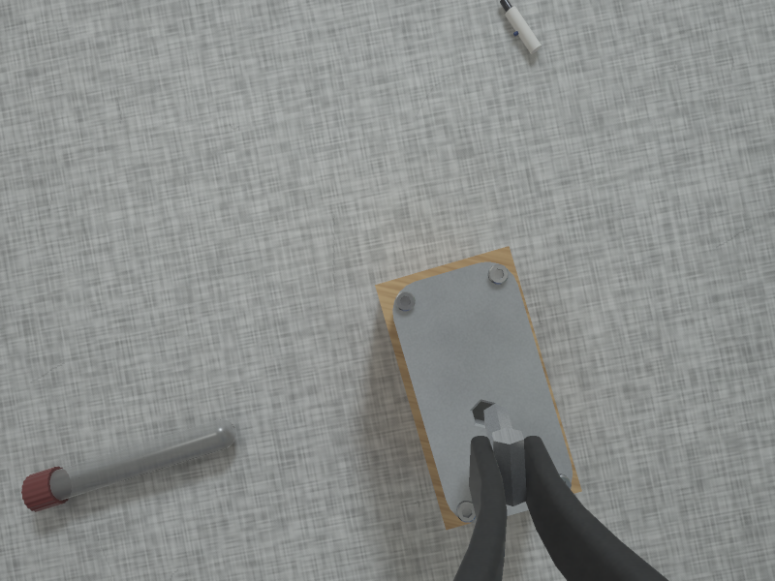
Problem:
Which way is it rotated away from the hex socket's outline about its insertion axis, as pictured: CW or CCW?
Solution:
CW
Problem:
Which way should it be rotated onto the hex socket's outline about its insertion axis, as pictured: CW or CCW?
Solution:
CCW
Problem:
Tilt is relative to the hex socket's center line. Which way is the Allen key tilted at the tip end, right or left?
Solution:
Right
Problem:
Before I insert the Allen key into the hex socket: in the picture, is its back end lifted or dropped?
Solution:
Dropped
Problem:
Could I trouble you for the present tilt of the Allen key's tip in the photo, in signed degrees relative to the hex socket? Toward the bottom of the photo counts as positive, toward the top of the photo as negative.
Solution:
-15.8°
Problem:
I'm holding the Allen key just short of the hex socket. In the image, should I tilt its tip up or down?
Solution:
Down
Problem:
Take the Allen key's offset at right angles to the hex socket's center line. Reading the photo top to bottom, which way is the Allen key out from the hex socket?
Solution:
Toward the top
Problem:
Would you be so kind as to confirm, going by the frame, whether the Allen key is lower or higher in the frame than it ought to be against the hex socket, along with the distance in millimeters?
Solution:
Higher, 3.7 mm
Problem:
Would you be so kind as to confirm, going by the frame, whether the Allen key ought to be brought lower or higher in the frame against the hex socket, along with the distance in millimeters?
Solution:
Lower, 3.7 mm
